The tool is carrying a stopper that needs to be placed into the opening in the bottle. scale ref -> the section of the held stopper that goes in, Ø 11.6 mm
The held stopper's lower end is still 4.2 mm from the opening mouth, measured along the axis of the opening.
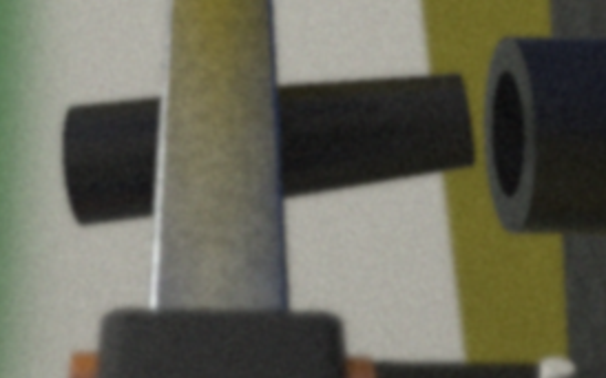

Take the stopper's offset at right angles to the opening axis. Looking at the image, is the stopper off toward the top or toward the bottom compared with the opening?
It's off toward the top of the image.

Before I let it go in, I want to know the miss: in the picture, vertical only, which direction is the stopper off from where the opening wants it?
Up

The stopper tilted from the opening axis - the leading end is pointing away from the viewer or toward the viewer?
toward

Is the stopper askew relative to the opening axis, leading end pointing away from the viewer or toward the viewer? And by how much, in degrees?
toward, 8.0 degrees

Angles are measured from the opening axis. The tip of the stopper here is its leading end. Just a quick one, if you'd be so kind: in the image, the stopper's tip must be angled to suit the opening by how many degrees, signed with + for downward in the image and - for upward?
+7.8°

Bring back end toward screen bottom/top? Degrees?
Toward screen top, 7.8°

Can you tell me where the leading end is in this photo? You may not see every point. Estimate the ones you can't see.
(467, 119)

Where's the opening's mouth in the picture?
(507, 133)

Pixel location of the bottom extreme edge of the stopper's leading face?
(474, 166)

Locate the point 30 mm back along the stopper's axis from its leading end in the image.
(171, 154)

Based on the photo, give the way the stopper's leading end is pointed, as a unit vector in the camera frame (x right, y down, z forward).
[0.99, -0.14, -0.10]

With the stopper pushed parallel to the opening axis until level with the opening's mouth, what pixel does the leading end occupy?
(509, 120)
